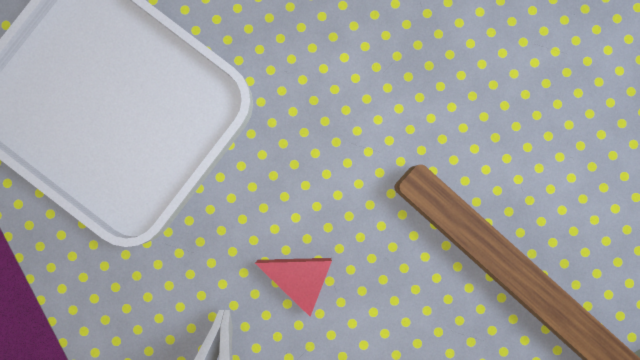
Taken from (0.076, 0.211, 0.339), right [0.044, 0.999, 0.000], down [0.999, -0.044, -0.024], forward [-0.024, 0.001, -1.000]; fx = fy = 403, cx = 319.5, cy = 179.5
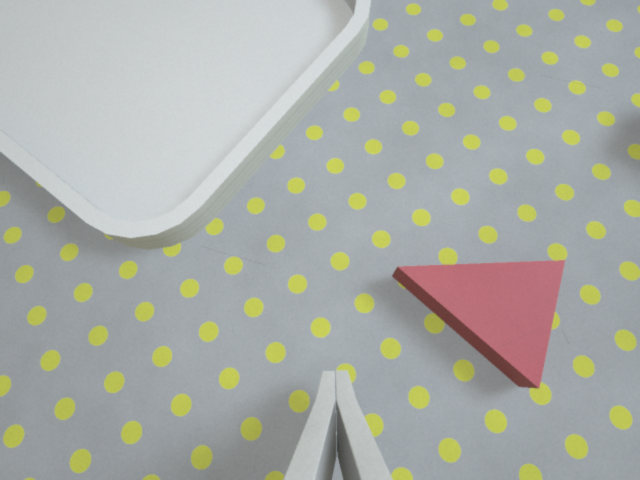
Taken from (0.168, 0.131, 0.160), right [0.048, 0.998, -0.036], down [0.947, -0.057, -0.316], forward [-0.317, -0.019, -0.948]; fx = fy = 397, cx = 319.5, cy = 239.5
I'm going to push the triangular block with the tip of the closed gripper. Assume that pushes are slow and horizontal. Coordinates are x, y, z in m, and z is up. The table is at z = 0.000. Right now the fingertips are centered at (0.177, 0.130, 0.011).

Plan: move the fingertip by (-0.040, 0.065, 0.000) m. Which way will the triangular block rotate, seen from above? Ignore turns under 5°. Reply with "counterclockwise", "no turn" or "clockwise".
clockwise

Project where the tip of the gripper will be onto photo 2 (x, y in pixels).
(501, 274)

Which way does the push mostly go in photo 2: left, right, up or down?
right

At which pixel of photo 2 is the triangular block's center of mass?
(490, 305)
